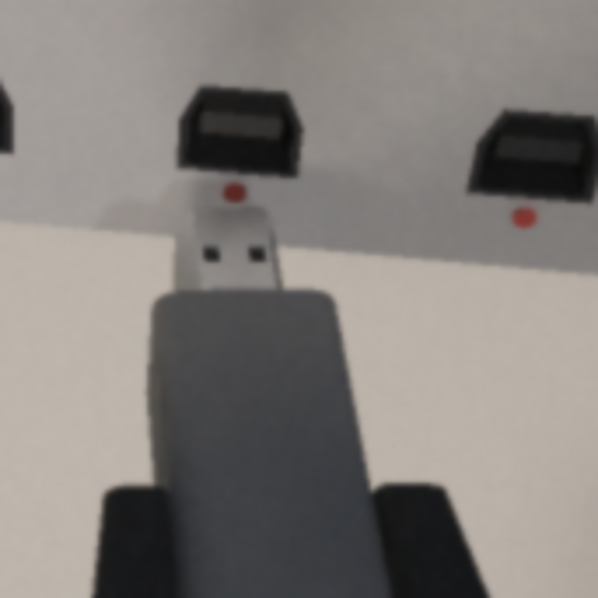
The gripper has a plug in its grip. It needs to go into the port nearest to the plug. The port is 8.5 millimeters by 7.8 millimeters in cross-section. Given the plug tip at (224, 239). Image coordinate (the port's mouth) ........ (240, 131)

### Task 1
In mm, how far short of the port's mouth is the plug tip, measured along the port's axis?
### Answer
6 mm

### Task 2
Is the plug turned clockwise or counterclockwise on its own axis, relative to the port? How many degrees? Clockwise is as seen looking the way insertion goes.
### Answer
1 degree clockwise

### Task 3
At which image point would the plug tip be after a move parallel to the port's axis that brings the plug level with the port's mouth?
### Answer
(229, 184)

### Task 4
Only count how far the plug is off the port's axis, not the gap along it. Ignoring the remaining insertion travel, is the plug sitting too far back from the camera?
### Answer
Yes.

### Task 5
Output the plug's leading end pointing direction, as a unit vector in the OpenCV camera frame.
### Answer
[0.00, -0.69, 0.73]

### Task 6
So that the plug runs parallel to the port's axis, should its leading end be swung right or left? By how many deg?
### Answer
9 degrees right

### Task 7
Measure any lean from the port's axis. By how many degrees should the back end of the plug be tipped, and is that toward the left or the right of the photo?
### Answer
9°, toward the left.

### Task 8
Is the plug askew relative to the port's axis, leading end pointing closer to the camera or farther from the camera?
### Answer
Farther

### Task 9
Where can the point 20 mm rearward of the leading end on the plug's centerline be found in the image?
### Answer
(248, 423)

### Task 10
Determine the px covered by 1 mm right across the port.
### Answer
12.5
